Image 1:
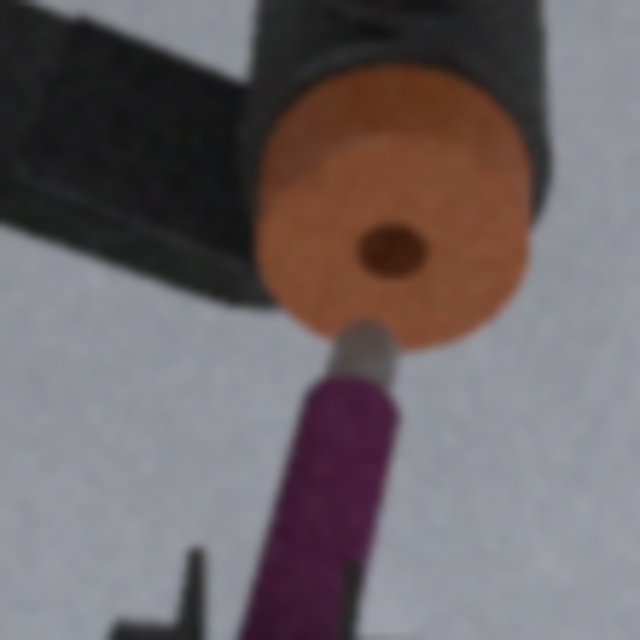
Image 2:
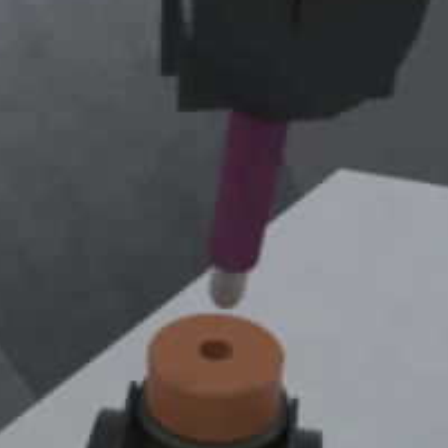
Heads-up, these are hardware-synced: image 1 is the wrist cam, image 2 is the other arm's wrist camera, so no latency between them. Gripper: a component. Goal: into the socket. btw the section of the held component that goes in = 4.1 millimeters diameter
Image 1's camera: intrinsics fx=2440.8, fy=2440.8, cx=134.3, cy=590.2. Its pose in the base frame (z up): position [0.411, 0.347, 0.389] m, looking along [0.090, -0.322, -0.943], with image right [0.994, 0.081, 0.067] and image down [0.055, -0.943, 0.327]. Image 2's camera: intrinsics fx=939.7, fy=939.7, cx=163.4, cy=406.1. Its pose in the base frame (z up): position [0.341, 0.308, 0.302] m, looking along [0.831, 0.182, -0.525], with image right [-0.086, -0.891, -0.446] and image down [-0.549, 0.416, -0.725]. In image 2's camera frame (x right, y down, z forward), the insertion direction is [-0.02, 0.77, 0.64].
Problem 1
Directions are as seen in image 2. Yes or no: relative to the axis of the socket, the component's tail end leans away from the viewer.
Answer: no

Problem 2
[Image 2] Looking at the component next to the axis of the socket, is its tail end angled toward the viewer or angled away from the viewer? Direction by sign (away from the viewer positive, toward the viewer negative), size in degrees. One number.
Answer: -7

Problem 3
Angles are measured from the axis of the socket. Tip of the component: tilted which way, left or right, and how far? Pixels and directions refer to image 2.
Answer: 5° to the left

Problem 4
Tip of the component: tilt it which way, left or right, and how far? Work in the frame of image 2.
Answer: 5° to the right

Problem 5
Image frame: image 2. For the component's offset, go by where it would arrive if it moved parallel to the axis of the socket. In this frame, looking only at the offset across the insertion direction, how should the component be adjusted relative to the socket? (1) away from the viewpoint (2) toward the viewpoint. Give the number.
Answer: 1

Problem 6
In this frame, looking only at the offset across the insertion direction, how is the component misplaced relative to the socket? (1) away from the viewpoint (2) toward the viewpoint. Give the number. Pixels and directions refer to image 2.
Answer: 2

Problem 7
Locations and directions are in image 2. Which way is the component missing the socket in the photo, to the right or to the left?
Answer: It's missing it to the right.

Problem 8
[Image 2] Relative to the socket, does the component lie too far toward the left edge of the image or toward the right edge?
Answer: It lies too far toward the right edge.
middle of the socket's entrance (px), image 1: (392, 252)
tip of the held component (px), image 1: (369, 337)
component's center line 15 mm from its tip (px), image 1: (324, 520)
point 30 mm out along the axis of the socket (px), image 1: (383, 605)
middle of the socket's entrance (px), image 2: (215, 350)
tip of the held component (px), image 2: (224, 301)
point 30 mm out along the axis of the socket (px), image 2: (231, 109)
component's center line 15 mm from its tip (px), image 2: (245, 190)
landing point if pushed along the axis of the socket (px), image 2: (220, 355)
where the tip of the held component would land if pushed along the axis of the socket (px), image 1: (372, 255)

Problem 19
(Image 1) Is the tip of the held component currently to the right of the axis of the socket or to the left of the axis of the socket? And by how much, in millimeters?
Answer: 1 mm left

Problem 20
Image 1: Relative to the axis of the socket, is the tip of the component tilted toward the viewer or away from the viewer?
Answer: toward

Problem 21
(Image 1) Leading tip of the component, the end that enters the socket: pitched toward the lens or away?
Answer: Toward the lens

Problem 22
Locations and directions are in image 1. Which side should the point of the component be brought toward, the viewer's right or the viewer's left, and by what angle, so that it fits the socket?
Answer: The viewer's left, 8°

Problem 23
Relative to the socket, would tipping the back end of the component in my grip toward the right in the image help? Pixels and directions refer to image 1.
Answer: Yes
